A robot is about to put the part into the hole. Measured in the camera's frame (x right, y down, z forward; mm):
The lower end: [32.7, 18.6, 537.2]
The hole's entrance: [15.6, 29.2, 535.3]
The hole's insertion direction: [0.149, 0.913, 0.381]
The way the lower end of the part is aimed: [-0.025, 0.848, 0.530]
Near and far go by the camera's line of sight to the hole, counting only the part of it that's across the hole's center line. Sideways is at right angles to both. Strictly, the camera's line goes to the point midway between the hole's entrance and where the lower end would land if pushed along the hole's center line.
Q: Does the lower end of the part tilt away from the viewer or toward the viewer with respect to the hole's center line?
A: away
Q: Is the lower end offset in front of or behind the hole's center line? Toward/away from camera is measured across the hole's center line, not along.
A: behind
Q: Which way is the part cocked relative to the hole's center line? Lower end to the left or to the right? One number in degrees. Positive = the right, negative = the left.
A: -9.7
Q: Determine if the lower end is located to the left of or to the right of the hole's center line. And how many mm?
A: 18 mm right
